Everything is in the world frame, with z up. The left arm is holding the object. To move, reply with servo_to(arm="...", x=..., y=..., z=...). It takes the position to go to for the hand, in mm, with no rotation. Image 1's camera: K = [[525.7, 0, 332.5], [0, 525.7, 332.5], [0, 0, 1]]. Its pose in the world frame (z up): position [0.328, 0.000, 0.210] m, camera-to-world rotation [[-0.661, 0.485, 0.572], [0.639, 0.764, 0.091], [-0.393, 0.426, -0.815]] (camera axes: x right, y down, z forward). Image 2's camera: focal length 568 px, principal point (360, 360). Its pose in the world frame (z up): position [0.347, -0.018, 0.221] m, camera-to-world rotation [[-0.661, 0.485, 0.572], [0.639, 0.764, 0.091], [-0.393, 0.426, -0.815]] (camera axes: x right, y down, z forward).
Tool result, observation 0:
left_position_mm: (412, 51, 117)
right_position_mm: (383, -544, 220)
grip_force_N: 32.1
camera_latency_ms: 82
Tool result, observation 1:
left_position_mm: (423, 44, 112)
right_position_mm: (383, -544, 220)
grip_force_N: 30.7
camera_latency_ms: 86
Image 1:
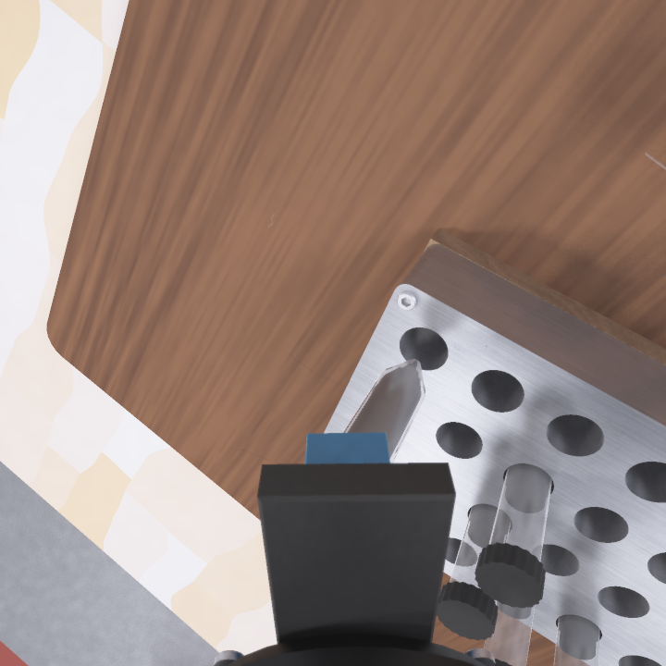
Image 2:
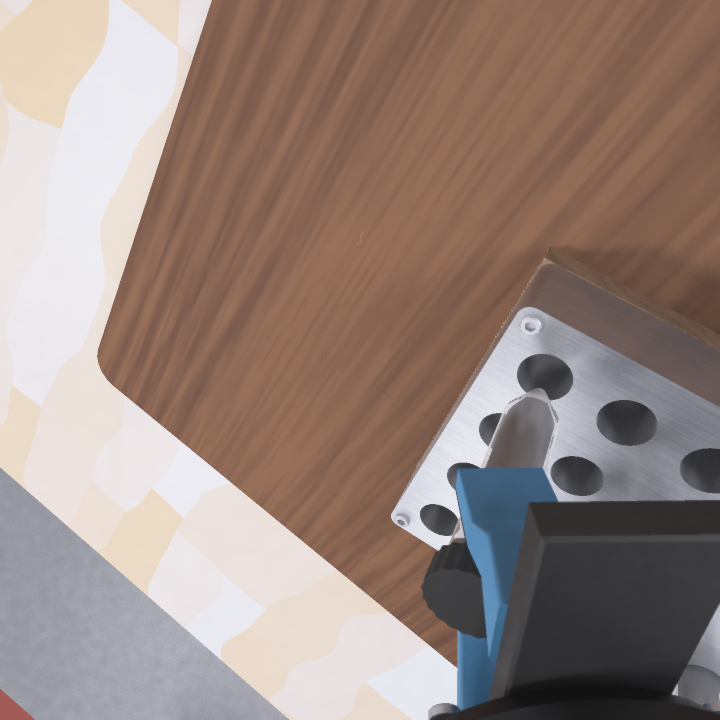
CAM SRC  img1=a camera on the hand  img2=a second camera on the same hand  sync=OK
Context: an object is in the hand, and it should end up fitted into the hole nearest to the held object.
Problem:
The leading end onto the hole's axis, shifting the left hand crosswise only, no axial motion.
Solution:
servo_to(arm="left", x=423, y=44, z=112)
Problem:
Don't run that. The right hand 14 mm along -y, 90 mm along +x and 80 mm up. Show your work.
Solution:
Now at (383, -544, 220)
Move by (90, -14, 80)
x: 383 + 90 = 473
y: -544 - 14 = -558
z: 220 + 80 = 300
=> servo_to(arm="right", x=473, y=-558, z=300)
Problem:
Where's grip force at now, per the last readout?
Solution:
30.7 N
